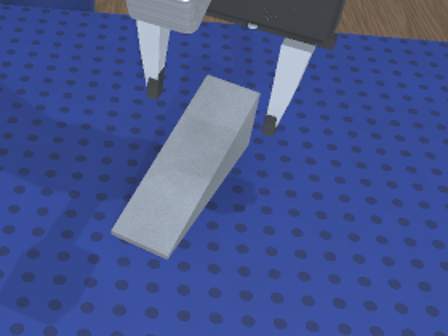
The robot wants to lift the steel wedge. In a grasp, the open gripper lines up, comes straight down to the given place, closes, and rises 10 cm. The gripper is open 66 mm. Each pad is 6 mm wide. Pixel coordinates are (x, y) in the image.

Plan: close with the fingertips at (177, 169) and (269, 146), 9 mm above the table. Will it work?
No.
